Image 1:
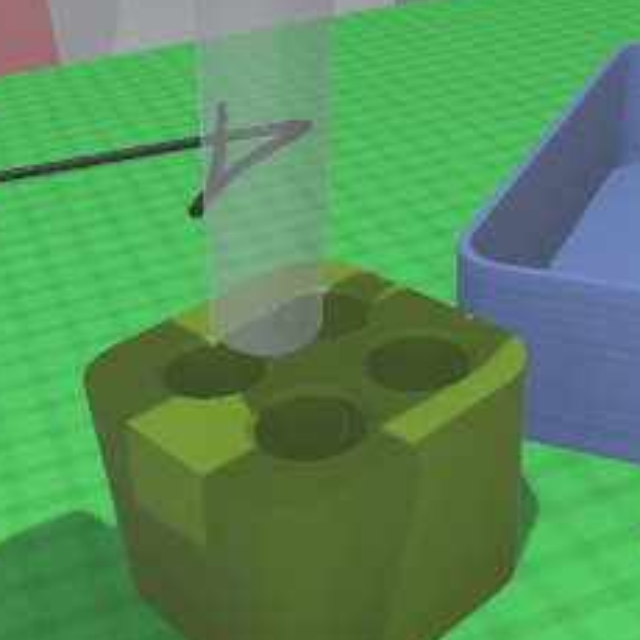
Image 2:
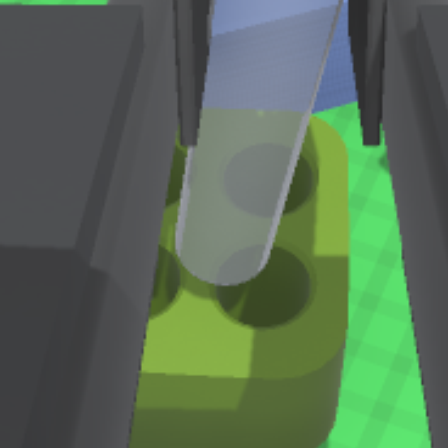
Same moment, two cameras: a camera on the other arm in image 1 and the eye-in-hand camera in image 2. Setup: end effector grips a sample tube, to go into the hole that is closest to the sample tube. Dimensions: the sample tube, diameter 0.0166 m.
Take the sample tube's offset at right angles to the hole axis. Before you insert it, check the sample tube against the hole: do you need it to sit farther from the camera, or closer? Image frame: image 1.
Closer
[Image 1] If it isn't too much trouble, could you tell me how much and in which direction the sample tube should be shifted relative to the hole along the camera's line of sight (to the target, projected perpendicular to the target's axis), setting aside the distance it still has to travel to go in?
4.8 mm toward the camera
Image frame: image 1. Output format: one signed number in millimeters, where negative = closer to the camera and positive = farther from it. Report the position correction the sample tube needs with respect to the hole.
-4.8
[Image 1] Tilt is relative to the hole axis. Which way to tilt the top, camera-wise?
Away from the camera.
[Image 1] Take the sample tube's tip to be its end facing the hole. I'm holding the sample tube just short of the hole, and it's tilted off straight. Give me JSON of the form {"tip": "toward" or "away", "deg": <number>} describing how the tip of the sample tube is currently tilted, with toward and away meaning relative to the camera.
{"tip": "away", "deg": 7}
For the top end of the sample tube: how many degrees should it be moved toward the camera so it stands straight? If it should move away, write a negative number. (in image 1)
-7°
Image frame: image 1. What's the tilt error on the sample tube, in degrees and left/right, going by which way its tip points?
5° left
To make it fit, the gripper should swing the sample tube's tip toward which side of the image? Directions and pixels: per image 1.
Right
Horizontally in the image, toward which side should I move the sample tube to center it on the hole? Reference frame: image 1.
The right.
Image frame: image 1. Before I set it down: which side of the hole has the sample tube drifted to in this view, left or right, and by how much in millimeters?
Left, 5.0 millimeters
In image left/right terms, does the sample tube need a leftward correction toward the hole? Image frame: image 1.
No
